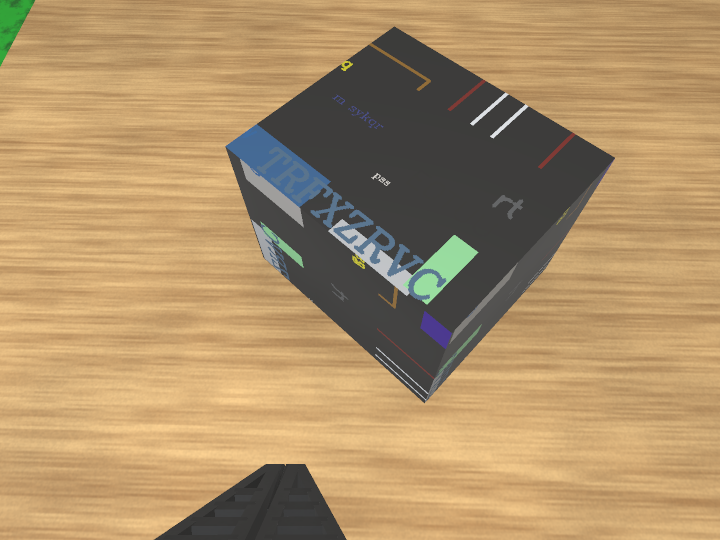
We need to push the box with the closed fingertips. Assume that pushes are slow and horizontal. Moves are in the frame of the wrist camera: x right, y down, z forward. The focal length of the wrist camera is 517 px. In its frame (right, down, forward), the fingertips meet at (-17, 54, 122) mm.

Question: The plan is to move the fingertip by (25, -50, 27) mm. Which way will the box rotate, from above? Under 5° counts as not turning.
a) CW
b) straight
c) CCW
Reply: b

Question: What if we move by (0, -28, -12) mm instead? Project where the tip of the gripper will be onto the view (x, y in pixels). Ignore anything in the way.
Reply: (277, 390)

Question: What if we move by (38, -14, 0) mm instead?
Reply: (448, 437)
